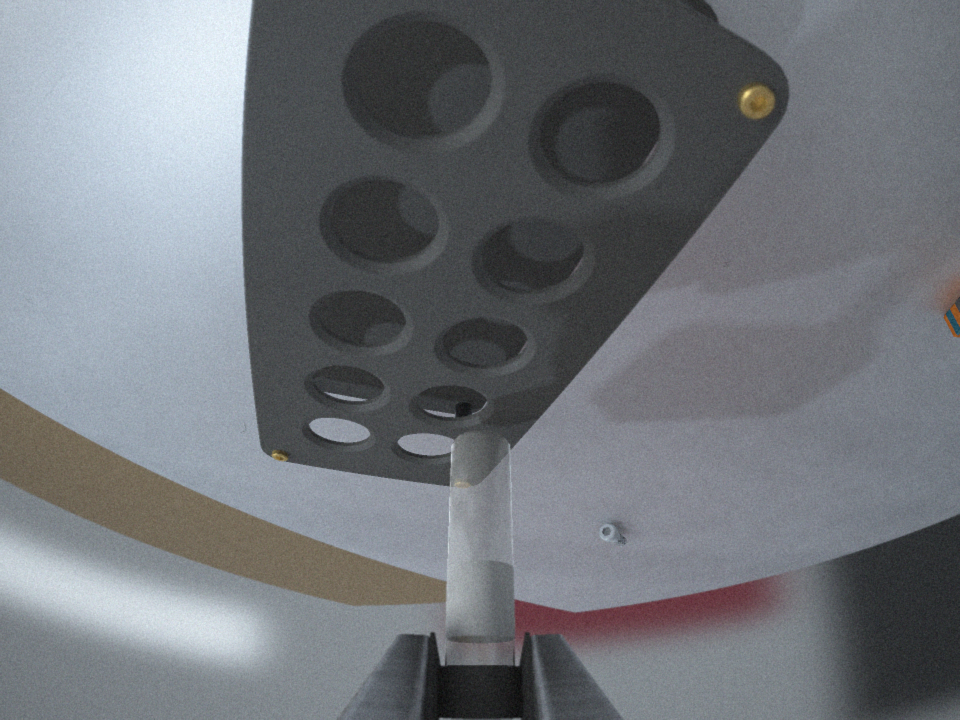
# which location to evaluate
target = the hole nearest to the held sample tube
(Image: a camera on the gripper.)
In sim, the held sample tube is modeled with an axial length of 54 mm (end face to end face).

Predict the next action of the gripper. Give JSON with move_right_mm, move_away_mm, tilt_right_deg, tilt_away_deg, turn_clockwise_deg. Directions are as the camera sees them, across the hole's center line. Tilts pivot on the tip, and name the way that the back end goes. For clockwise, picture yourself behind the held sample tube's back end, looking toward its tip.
{"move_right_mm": -6.1, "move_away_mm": -3.5, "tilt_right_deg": 0, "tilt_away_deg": 3, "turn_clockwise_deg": 0}
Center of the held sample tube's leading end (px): [480, 443]
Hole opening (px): [451, 408]
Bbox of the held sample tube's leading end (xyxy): [454, 430, 507, 455]
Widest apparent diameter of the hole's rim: 72 px
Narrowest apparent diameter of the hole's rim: 36 px
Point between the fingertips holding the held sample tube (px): [479, 652]
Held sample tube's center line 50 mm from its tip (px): [479, 697]
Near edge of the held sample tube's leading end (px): [481, 430]
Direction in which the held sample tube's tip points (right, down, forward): [0.00, -0.79, 0.62]
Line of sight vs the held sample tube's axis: 61°
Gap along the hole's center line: 6 mm
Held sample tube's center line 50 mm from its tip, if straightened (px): [481, 696]
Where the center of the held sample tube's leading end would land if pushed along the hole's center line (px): [480, 416]
